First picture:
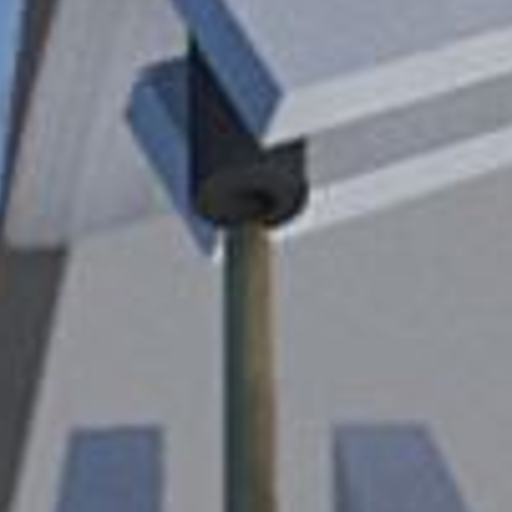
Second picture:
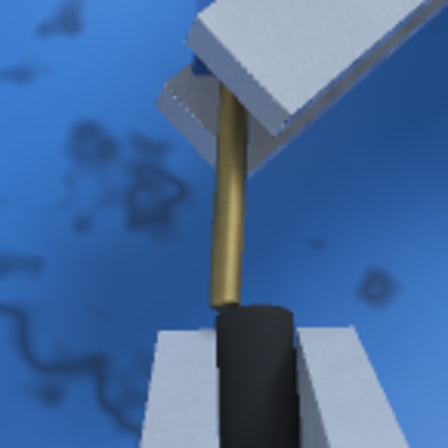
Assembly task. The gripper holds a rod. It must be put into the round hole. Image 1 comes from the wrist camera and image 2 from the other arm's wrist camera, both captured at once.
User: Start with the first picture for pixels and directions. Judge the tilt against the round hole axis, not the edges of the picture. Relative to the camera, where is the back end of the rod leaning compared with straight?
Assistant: Toward the camera

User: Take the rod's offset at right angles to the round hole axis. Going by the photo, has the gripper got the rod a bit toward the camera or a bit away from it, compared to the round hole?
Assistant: A bit away from the camera, 4.2 mm.
